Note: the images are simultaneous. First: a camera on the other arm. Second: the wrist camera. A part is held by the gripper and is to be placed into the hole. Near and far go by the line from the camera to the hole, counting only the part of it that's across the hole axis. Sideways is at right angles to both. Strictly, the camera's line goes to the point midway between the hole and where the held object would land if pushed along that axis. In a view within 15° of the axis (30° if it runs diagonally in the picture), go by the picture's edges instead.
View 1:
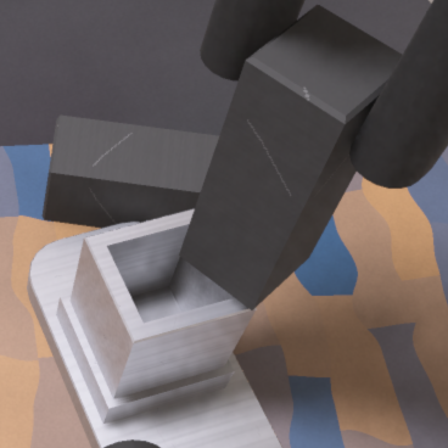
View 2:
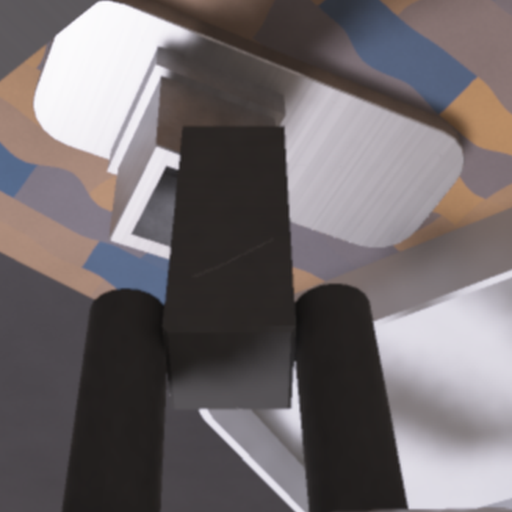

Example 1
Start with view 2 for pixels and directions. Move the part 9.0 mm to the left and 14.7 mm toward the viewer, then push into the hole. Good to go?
No. That move goes the wrong way. Roll the part 26 deg clockwise, as seen from its back end. Shift the part 9.0 mm to the left and 14.7 mm away from the viewer. Then slide it straight in.
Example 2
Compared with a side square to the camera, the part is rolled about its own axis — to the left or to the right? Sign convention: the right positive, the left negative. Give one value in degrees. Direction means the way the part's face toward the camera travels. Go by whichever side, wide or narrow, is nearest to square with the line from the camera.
-2
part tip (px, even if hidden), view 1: (242, 258)
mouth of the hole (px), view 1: (169, 271)
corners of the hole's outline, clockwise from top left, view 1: (106, 245), (193, 222), (233, 298), (143, 323)
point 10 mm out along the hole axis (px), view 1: (179, 245)
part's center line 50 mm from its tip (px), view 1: (318, 87)
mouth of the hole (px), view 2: (192, 216)
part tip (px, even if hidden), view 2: (234, 165)
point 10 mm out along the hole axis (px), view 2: (192, 246)
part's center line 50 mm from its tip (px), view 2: (230, 342)
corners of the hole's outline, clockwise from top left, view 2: (166, 165), (257, 197), (217, 262), (130, 234)
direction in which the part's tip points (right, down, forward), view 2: [0.02, -0.67, 0.74]
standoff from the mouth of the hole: 0.6 mm
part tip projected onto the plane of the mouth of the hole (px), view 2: (234, 163)
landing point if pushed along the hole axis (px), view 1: (242, 260)
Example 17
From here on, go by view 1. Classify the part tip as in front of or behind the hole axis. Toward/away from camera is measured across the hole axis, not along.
behind
